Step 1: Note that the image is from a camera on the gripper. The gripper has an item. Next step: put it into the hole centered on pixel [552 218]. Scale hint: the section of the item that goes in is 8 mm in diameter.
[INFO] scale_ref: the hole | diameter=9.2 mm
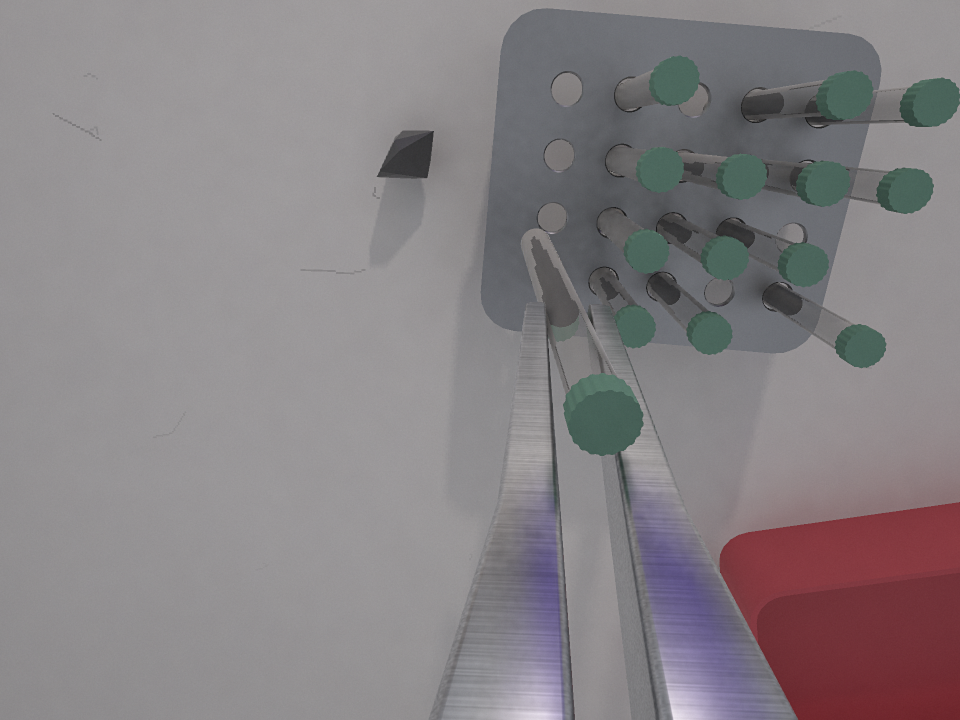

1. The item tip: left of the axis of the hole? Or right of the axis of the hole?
Left
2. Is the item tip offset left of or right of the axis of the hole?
Left
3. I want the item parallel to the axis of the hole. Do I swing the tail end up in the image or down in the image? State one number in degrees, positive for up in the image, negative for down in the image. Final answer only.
+5
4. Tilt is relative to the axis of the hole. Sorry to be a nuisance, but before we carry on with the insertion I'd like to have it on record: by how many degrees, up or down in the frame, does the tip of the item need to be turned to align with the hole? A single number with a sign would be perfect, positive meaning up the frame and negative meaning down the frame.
-5°
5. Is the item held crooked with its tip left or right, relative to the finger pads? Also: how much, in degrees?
3 deg left
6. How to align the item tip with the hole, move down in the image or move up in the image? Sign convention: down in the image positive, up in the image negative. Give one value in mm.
-2
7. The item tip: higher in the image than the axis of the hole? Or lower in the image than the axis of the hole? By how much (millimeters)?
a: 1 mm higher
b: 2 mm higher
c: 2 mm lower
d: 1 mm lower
c
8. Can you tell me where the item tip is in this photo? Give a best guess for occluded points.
(535, 242)
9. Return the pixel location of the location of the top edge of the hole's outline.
(553, 203)
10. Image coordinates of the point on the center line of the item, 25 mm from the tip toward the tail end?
(545, 268)
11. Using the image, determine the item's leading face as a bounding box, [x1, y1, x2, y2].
[521, 229, 548, 255]
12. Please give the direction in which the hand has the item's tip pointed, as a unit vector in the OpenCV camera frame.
[-0.02, -0.41, 0.91]
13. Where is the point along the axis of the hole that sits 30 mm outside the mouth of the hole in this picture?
(560, 231)
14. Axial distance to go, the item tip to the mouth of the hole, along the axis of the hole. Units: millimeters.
Unclear from nearly end-on: probably 22 to 45 mm. A look from the side would help.
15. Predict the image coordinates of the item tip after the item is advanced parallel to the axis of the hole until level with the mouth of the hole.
(530, 225)
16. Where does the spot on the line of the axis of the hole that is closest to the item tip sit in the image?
(561, 233)
